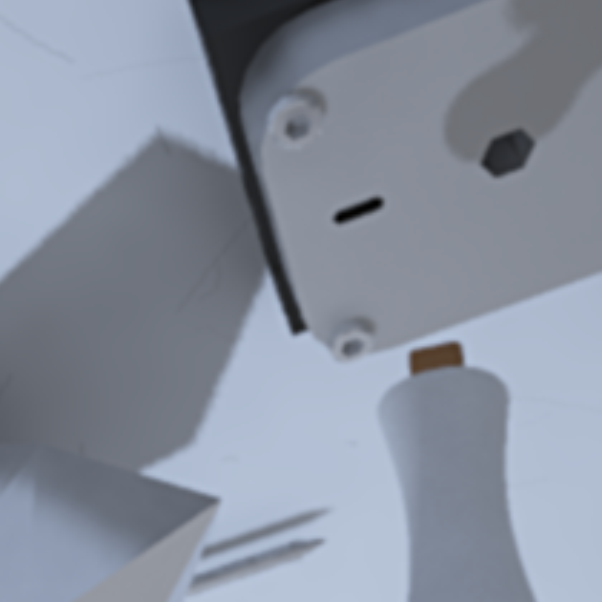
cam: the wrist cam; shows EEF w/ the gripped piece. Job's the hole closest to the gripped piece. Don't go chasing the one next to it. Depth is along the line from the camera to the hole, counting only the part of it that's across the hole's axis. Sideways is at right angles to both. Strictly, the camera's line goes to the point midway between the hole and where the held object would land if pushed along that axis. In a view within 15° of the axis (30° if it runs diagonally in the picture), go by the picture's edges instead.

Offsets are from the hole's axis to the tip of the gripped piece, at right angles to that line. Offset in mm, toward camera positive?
-1.7 mm

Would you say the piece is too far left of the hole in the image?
No

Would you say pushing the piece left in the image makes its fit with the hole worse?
No

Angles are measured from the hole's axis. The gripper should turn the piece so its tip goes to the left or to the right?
So the tip goes to the left.

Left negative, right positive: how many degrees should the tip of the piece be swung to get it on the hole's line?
-12°
